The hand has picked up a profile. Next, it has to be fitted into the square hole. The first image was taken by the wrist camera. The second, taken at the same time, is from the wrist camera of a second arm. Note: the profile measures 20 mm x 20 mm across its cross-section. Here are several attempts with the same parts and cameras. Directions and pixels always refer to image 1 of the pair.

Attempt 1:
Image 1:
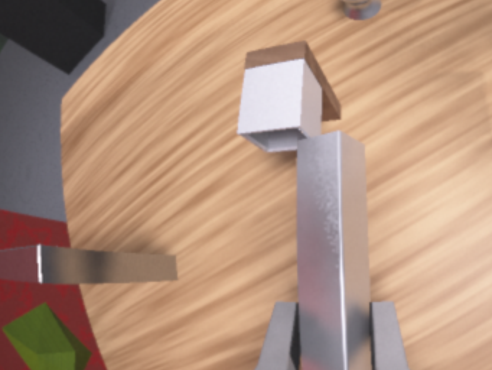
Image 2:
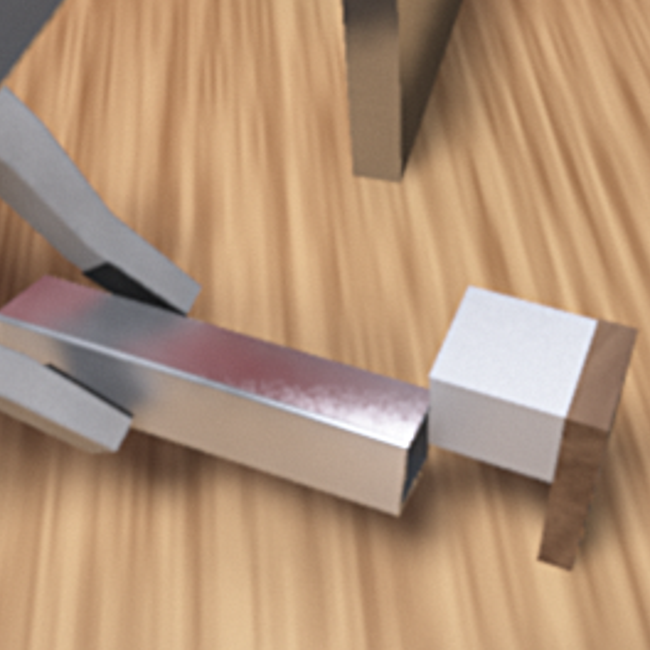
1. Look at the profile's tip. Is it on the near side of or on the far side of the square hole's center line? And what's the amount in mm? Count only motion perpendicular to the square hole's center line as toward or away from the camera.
far side, 0.7 mm

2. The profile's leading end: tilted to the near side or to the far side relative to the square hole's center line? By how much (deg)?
0°

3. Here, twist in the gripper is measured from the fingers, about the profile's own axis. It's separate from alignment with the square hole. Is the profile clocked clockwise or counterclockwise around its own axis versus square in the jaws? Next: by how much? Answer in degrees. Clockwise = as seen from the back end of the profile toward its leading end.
counterclockwise, 29°

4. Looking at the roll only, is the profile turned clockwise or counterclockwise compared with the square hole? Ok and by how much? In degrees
counterclockwise, 19°

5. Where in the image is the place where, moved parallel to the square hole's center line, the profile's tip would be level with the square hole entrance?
(331, 142)

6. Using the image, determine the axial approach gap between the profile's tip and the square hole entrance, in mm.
0.2 mm

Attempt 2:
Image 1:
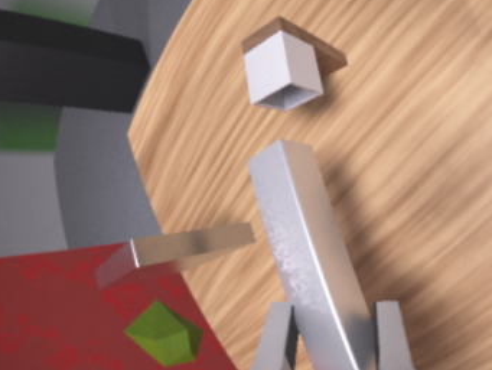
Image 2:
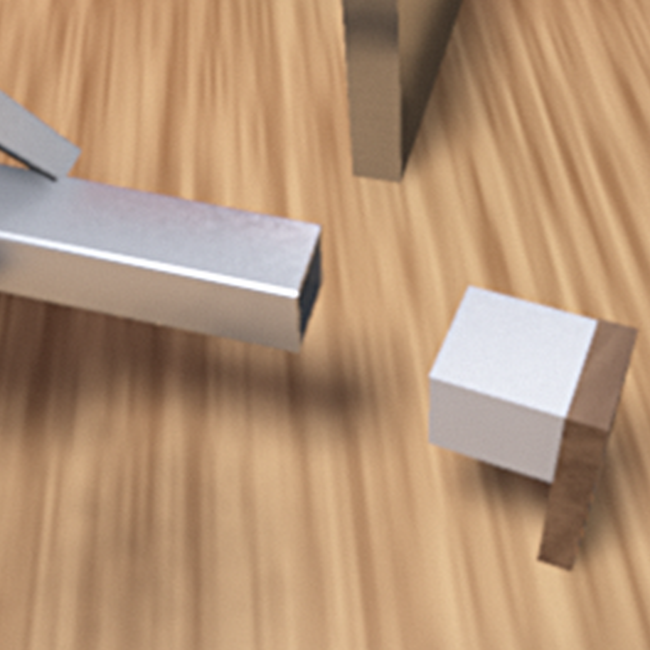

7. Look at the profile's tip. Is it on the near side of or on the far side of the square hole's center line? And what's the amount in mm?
near side, 15.8 mm

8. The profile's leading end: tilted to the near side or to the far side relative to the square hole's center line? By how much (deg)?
far side, 8°

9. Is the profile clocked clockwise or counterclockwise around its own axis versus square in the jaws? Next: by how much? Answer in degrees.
counterclockwise, 31°

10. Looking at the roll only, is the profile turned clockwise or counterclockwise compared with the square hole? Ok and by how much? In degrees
0°

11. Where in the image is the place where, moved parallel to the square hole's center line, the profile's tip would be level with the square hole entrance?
(267, 88)

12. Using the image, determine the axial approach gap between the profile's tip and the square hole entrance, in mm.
29.2 mm

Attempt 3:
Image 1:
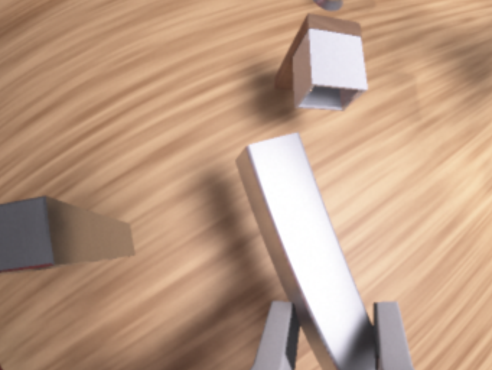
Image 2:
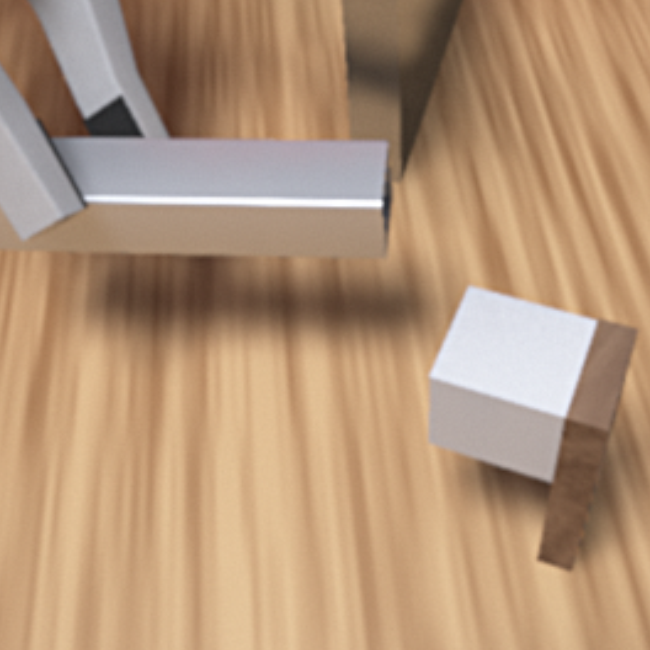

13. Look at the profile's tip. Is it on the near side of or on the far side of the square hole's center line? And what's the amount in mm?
near side, 20.3 mm

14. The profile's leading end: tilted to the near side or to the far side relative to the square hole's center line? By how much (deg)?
near side, 7°

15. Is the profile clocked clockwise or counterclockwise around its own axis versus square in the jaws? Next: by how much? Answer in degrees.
clockwise, 34°

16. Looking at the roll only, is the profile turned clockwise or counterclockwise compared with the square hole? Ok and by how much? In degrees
clockwise, 5°

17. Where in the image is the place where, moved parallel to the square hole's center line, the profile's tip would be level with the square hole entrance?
(264, 81)

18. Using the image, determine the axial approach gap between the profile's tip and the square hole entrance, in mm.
25.9 mm

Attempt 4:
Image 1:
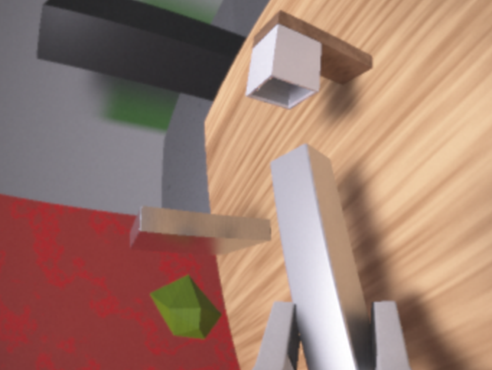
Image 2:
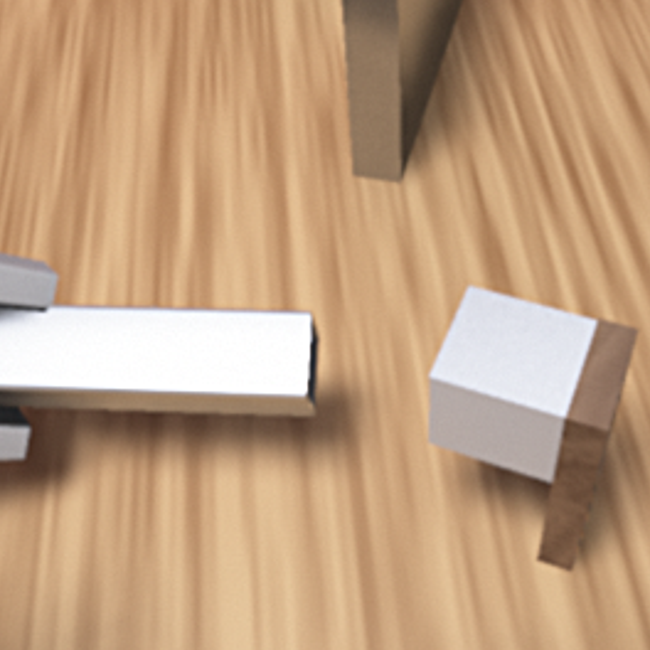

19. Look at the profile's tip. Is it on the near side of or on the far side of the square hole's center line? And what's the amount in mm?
far side, 2.2 mm

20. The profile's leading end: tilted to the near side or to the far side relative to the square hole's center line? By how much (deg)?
far side, 15°

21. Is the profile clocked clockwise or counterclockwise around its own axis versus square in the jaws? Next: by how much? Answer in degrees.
counterclockwise, 27°

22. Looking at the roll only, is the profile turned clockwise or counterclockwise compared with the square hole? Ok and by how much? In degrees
clockwise, 21°

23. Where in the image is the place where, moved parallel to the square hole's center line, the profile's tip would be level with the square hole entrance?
(303, 97)

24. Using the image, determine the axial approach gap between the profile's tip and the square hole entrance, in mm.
31.0 mm

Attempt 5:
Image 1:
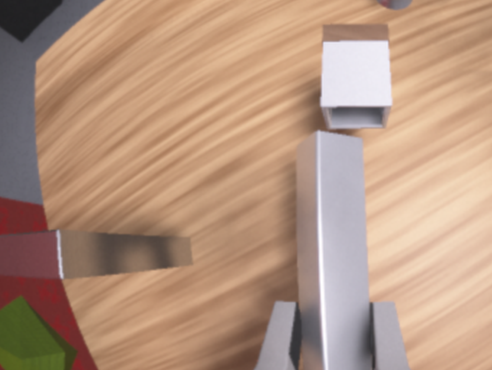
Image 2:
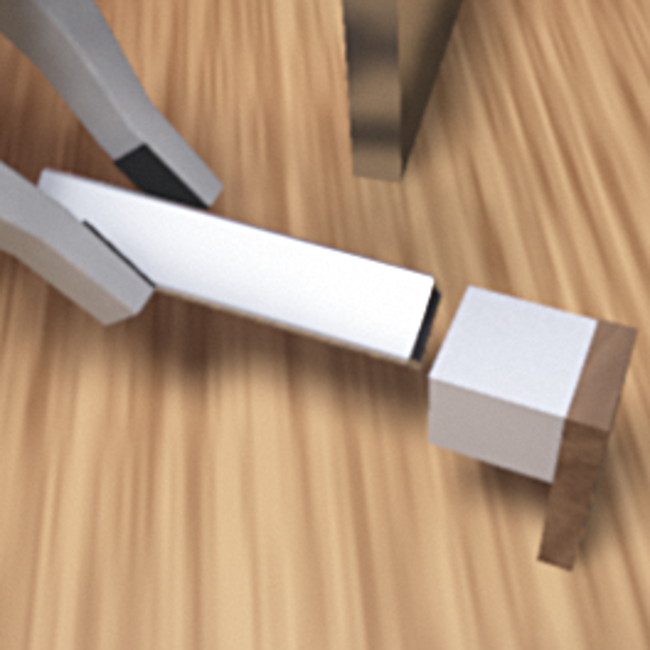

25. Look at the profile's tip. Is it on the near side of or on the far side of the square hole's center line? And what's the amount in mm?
far side, 3.3 mm

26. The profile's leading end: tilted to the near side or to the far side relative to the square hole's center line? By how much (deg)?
far side, 2°

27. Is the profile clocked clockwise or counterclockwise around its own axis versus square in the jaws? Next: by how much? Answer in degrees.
clockwise, 32°

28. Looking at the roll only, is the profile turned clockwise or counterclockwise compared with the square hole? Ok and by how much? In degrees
clockwise, 32°

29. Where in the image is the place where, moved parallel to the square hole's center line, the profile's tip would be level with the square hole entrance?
(329, 121)

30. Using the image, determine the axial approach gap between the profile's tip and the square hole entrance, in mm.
8.9 mm

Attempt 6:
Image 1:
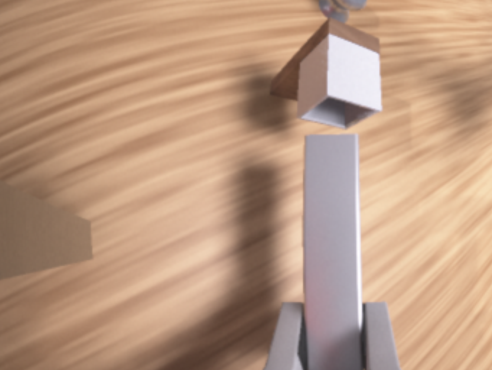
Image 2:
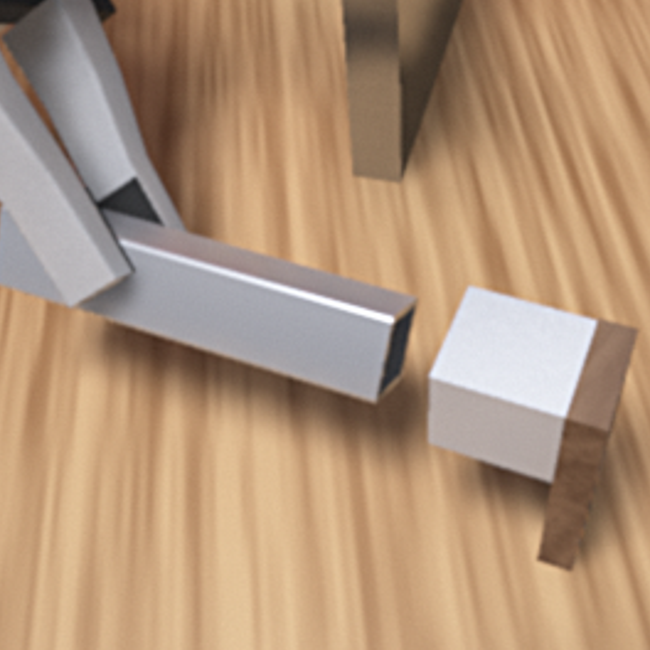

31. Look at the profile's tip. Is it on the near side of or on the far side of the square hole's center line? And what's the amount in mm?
far side, 0.6 mm

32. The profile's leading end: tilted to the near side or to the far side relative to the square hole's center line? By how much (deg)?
0°

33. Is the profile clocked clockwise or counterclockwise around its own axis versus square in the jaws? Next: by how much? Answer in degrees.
0°

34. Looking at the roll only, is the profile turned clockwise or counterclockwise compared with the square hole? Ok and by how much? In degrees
counterclockwise, 36°

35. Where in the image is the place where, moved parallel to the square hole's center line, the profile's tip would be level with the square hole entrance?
(333, 114)

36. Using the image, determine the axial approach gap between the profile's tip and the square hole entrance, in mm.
12.1 mm
